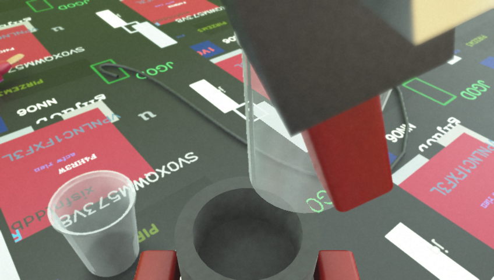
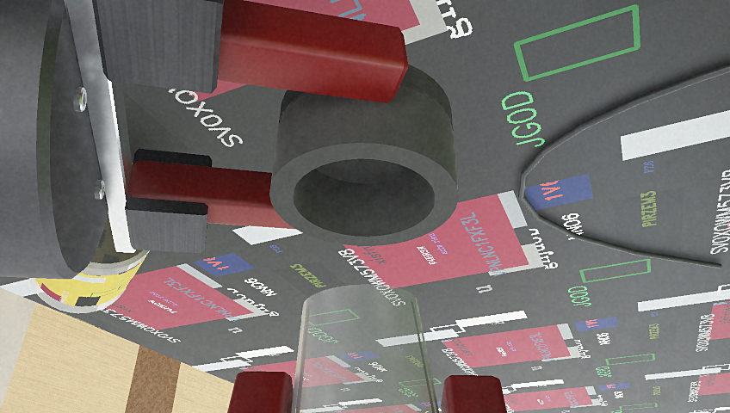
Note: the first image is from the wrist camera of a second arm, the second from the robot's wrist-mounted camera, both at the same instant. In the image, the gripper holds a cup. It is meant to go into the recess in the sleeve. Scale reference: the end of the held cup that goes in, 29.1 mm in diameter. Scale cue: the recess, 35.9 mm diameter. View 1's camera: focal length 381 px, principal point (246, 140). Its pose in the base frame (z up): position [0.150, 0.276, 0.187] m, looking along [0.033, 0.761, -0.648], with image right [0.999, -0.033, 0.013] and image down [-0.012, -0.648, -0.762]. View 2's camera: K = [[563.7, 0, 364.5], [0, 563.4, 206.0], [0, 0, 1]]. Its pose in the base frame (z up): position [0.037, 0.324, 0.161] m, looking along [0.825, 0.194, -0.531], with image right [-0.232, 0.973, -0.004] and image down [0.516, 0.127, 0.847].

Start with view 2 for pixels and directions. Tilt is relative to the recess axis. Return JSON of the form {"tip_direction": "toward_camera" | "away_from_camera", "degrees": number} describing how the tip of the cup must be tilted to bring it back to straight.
{"tip_direction": "away_from_camera", "degrees": 3.0}
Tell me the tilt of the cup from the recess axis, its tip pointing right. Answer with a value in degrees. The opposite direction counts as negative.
-3.6
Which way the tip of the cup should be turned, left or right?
It should be turned to the right.
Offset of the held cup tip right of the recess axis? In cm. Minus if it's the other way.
0.0
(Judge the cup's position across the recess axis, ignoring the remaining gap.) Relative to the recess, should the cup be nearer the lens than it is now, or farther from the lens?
Nearer
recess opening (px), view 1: (247, 229)
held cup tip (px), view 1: (298, 176)
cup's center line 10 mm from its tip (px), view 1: (302, 149)
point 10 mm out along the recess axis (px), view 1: (248, 210)
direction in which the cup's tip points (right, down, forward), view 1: [-0.05, 0.80, 0.60]
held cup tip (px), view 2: (360, 305)
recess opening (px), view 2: (363, 201)
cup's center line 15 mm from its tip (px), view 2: (362, 364)
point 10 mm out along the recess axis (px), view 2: (363, 236)
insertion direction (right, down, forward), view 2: [0.02, -0.85, 0.53]
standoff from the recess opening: 2.2 cm
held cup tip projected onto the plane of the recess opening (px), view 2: (362, 231)
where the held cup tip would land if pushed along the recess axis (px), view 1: (291, 221)
